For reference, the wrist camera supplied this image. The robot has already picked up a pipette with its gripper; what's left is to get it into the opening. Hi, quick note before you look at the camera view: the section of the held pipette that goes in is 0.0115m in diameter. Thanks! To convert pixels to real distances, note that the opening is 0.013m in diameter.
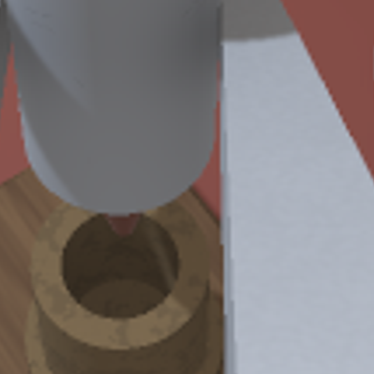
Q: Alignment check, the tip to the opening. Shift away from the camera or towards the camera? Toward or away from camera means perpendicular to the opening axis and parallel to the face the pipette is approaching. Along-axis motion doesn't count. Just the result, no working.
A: Towards
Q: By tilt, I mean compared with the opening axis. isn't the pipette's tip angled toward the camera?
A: yes
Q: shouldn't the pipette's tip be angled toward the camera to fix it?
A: no
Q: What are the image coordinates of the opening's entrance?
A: [120, 263]
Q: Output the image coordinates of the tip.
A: [123, 226]
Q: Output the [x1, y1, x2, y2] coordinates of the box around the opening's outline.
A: [61, 210, 179, 319]
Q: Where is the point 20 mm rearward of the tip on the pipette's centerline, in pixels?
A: [118, 127]
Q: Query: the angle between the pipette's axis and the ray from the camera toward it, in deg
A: 30
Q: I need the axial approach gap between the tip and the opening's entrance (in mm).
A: 1.1
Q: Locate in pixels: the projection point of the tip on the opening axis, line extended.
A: [119, 259]
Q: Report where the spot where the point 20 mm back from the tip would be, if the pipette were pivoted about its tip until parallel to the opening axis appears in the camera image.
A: [118, 137]
